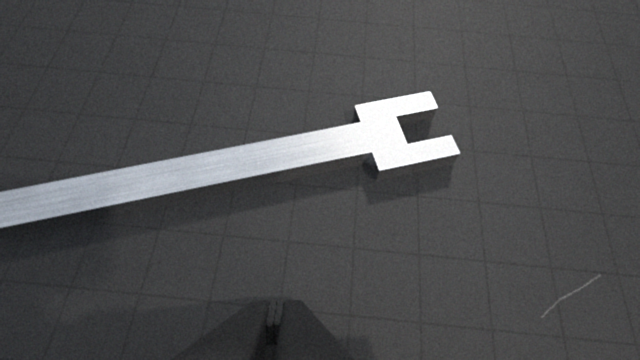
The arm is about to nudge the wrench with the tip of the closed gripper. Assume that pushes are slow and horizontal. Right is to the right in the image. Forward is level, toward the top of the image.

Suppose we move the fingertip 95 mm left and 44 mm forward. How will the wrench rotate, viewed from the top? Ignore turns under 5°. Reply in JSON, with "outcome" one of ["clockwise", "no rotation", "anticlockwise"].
{"outcome": "clockwise"}
